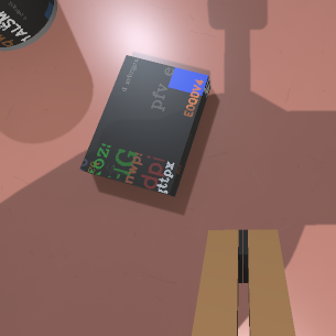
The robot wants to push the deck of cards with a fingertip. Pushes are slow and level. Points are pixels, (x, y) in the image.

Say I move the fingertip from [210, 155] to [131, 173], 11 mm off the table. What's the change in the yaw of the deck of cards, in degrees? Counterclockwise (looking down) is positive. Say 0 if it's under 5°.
-41
